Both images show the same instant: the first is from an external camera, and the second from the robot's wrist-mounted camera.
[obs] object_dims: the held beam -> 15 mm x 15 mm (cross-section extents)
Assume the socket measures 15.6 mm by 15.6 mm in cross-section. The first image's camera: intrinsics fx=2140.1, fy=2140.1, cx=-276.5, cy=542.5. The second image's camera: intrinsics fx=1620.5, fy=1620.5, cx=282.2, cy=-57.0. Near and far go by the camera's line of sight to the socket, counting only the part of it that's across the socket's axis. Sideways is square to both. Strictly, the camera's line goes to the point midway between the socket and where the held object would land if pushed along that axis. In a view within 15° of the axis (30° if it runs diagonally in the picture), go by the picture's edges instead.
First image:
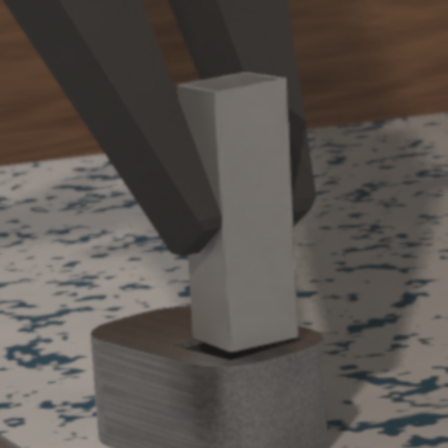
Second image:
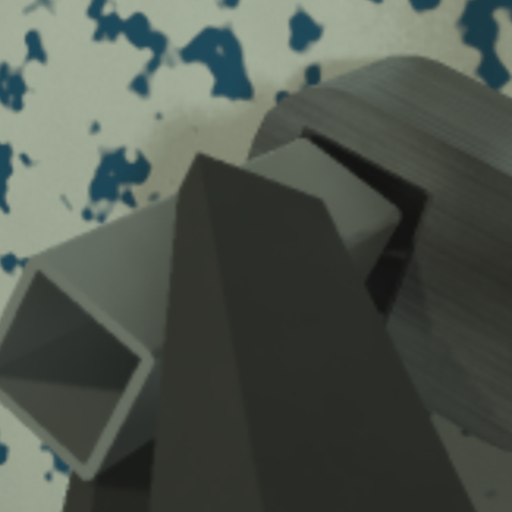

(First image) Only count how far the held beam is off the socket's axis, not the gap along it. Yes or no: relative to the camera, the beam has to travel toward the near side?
No
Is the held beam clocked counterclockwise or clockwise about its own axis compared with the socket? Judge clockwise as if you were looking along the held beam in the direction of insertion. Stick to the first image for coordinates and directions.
clockwise
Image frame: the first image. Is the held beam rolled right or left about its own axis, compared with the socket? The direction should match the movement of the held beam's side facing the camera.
left
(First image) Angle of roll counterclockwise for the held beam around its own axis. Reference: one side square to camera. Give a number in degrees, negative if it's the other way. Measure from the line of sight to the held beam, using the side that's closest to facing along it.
+30
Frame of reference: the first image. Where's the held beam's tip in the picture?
(245, 336)
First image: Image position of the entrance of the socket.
(236, 342)
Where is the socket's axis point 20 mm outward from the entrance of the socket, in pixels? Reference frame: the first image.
(231, 241)
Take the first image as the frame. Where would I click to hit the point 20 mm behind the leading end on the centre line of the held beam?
(239, 234)
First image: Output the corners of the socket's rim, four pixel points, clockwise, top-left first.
(178, 345), (241, 327), (295, 339), (231, 358)
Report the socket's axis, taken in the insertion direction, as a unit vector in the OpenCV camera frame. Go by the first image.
[0.13, 0.93, 0.33]
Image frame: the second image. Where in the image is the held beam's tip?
(322, 224)
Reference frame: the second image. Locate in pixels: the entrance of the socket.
(344, 225)
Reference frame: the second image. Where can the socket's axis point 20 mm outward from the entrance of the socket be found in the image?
(255, 275)
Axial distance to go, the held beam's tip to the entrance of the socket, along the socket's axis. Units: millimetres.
1 mm
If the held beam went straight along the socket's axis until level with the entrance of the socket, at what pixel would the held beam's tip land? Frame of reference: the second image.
(328, 221)
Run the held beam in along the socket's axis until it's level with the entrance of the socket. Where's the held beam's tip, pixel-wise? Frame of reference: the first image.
(245, 343)
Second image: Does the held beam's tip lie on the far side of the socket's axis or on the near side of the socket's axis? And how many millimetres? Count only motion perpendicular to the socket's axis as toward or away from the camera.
2 mm to the far side
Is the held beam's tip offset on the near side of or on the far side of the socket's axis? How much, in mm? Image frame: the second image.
2 mm to the far side
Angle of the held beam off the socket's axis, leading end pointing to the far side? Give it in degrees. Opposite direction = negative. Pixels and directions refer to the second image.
0
